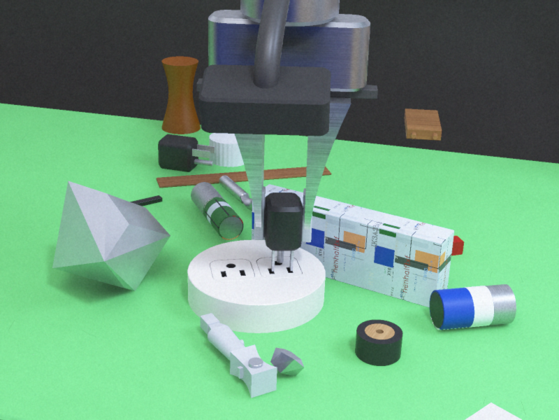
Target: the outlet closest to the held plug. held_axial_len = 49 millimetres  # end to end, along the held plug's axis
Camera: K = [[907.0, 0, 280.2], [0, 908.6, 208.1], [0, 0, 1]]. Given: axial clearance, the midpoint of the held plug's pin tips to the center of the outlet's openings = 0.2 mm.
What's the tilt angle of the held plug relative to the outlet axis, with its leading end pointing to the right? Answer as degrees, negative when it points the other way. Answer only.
-1
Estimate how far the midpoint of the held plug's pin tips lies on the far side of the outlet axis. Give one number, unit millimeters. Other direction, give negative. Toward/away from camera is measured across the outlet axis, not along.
1.5
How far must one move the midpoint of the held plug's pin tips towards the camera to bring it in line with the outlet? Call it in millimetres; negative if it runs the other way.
1.5
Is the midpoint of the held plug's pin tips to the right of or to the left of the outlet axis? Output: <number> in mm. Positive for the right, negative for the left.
1.3
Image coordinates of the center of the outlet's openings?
(279, 267)
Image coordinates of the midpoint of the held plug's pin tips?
(280, 265)
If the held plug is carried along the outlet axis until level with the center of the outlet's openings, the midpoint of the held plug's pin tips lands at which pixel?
(280, 266)
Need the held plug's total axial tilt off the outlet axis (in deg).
1 degree
